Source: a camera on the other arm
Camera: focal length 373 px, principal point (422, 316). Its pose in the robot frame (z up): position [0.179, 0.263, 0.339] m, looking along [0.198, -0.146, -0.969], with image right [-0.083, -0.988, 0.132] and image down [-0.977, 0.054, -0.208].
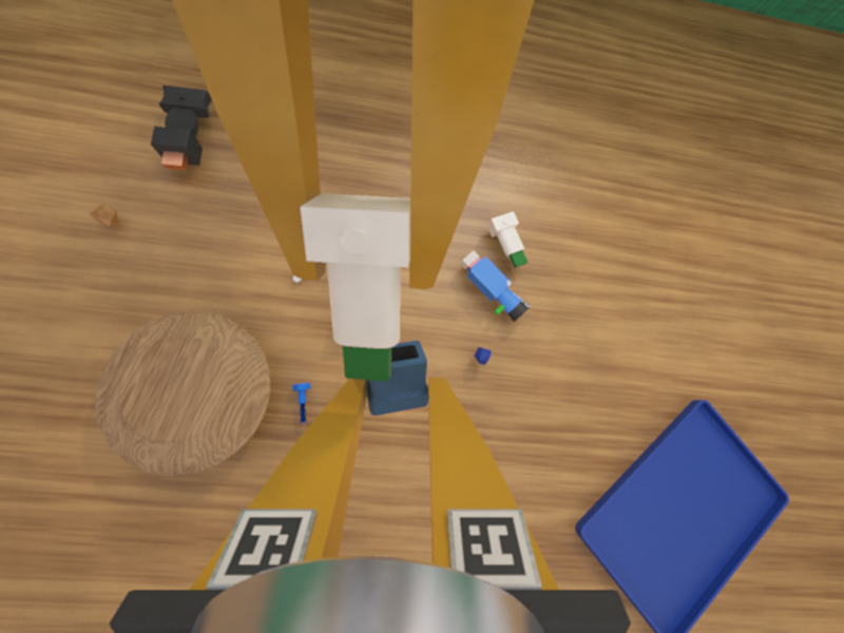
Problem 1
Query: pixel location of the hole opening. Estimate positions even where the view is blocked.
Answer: (396, 353)
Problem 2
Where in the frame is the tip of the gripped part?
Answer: (368, 374)
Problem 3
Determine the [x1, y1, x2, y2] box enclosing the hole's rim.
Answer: [374, 344, 419, 364]
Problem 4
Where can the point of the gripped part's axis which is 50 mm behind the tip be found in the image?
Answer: (361, 204)
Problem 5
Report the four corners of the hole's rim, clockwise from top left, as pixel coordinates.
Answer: (374, 350), (414, 344), (419, 357), (377, 364)
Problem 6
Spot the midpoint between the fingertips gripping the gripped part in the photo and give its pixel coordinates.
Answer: (365, 280)
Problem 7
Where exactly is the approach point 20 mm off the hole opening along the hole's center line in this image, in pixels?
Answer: (397, 308)
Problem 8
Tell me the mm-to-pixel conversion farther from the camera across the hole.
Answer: 1.9
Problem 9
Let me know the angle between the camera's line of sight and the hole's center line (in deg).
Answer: 47°
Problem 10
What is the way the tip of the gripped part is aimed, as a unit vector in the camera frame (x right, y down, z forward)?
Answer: [-0.04, 0.87, 0.49]
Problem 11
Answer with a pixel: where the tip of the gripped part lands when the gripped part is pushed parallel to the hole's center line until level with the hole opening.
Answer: (369, 395)
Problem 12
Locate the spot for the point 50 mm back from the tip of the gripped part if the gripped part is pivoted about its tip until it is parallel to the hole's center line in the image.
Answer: (359, 213)
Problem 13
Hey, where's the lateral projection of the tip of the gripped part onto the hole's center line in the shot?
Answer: (397, 333)
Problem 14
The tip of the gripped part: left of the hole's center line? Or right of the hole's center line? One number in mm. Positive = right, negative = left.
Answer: -9
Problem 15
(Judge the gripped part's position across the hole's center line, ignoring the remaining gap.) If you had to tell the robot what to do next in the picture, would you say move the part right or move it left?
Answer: I'd say move it right.
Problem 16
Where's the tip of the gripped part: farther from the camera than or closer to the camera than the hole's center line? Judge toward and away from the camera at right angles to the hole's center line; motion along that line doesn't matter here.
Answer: Closer
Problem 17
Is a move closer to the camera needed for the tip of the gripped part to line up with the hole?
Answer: No
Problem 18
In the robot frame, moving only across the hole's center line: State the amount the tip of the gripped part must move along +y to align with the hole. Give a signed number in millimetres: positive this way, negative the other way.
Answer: -10
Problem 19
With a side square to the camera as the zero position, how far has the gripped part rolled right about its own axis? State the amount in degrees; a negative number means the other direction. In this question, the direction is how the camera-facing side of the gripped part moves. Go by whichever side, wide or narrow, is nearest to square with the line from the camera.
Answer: -13
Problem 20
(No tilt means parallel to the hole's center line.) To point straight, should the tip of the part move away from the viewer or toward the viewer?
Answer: away
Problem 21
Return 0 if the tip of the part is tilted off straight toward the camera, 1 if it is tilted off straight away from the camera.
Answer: 0
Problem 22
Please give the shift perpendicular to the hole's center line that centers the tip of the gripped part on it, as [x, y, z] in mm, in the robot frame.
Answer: [13.8, -10.3, -11.9]
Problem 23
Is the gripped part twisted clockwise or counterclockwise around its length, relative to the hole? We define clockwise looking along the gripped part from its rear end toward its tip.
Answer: Clockwise
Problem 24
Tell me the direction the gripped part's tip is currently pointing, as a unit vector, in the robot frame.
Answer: [-0.75, 0.01, -0.66]
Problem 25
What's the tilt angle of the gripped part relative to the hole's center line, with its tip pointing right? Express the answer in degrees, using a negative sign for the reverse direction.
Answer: 0
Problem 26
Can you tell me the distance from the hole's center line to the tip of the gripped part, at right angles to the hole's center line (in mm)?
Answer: 21 mm
